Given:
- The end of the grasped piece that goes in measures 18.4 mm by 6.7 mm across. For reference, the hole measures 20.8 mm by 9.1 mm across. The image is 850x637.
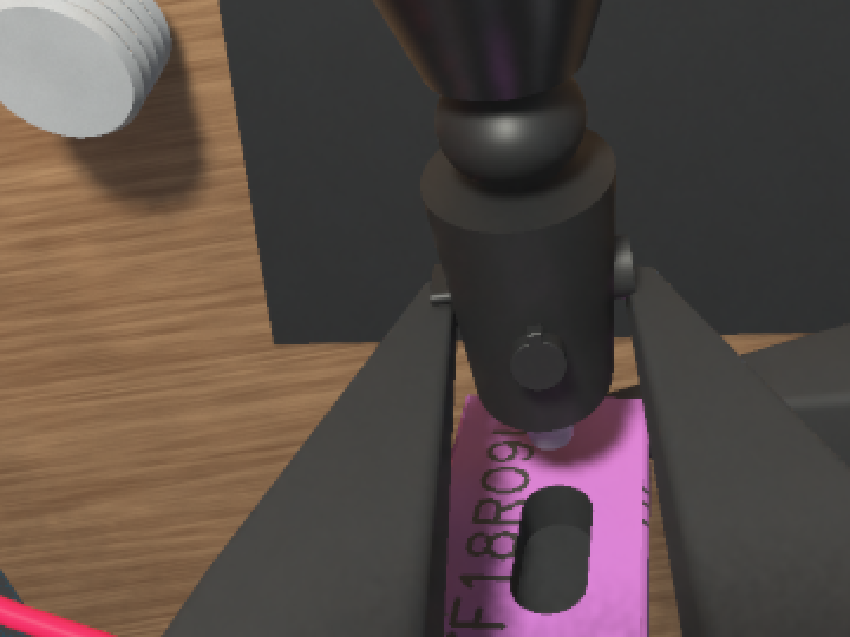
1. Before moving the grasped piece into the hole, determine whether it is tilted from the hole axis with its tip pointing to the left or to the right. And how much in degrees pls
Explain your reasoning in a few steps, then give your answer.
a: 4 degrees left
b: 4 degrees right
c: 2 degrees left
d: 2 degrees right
Tip at (549,411)
50 mm back along its center line: (503,57)
If it were straight, that would be at (531,54)
The difference has a component of 28.8 px to the left
At about 8.59 px/mm, that's 28.8 / 8.59 = 3.4 mm
Its back end leans asin(3.4 / 50) = 4° that way, so its tip points to the right
So: b

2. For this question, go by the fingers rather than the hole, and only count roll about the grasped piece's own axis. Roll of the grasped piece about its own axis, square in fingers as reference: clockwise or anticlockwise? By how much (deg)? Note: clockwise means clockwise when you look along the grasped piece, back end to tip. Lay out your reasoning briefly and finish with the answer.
Across its tip, its midline runs from (529,414) to (569,409)
Square in the fingers, that would run from (529,414) to (569,409)
So it's rolled about 0°
So: 0 degrees

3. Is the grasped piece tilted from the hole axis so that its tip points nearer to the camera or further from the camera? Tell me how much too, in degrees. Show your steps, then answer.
If it were straight, the grasped piece would be seen about 53° from end-on
It's seen about 53° from end-on
Its back end leans 53 - 53 = 0°
So: 0 degrees

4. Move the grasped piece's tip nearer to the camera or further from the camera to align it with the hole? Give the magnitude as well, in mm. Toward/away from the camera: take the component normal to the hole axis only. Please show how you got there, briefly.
Tip at (549,411), hole at (553,544)
Gap along the axis ≈ 8.5 mm
Pushed straight in, it lands at (552,464)
Its miss has a component of 80.5 px further from the camera
Scale that way ≈ 5.57 px/mm
Offset = 80.5 / 5.57 = 14.5 mm
So: nearer, 14.5 mm

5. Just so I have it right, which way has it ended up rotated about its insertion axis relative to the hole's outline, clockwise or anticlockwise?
Anticlockwise

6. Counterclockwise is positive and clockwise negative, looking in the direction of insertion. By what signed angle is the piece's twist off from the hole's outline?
+8°

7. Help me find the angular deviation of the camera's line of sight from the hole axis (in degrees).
46 degrees

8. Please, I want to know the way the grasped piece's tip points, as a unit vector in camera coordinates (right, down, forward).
[0.10, 0.93, 0.34]
